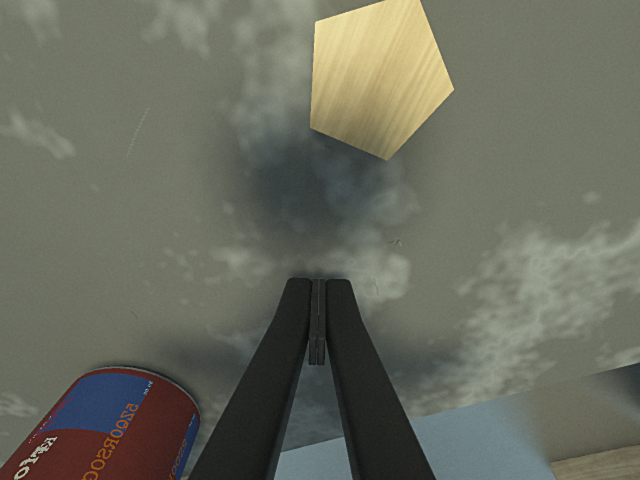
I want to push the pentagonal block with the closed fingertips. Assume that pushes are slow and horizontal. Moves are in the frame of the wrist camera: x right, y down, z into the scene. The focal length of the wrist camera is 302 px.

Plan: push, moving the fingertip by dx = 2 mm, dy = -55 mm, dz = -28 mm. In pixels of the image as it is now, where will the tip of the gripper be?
[323, 114]

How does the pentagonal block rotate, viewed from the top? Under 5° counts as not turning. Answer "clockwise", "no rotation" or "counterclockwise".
clockwise
